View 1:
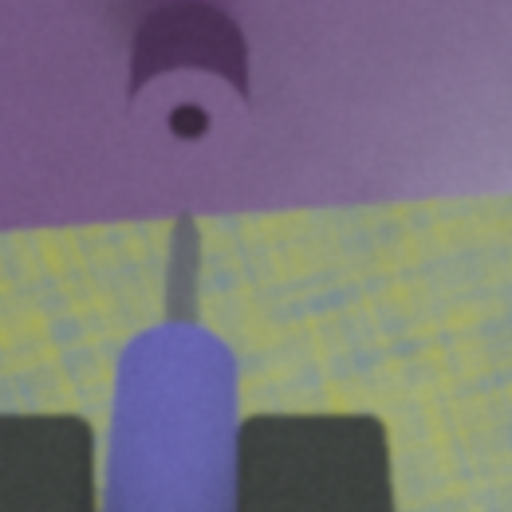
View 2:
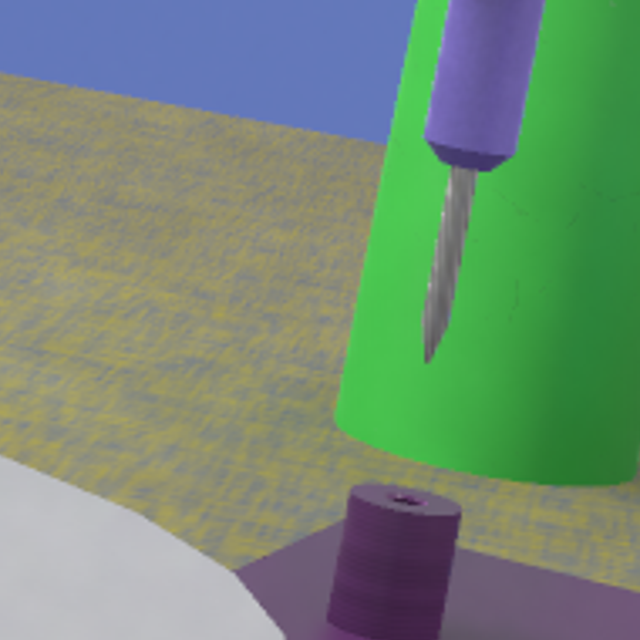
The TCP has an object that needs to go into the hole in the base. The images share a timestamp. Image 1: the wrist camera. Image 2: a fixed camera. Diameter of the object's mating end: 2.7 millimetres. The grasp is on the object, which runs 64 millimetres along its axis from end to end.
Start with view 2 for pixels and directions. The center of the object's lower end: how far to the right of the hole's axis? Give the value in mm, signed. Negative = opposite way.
-0.4
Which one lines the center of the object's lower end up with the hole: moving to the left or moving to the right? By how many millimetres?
right, 0.4 mm
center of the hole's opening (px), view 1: (187, 123)
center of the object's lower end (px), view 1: (186, 210)
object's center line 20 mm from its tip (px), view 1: (178, 359)
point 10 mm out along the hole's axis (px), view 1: (186, 183)
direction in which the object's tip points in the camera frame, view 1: [0.00, -0.36, 0.93]
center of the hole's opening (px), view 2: (406, 499)
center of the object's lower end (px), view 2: (427, 363)
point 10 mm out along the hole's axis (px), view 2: (424, 400)
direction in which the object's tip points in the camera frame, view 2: [-0.19, 0.97, 0.15]
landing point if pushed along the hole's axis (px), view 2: (402, 498)
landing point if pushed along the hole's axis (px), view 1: (187, 126)
